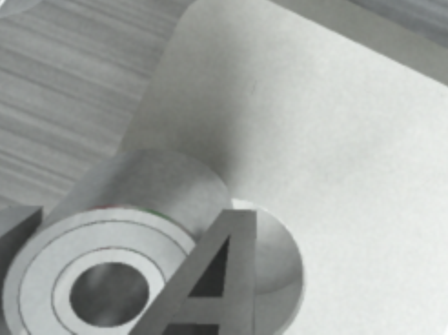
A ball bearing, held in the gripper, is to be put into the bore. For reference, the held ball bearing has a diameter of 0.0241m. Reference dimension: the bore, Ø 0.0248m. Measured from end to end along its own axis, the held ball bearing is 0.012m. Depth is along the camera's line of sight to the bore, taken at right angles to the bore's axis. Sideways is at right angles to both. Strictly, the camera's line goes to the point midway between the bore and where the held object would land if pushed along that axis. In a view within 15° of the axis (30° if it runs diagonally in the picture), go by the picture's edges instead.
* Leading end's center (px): [148, 225]
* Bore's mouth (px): [225, 278]
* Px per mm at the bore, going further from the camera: 6.1

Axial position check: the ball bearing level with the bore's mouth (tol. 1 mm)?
No
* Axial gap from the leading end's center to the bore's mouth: 0.0066 m
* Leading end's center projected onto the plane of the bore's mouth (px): [172, 197]

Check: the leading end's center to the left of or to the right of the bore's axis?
Left

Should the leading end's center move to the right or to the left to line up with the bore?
Right

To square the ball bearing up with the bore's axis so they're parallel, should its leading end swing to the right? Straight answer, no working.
Yes

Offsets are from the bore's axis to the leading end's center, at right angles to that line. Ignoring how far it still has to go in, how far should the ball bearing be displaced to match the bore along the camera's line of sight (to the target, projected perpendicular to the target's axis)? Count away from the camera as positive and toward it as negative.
+6.2 mm
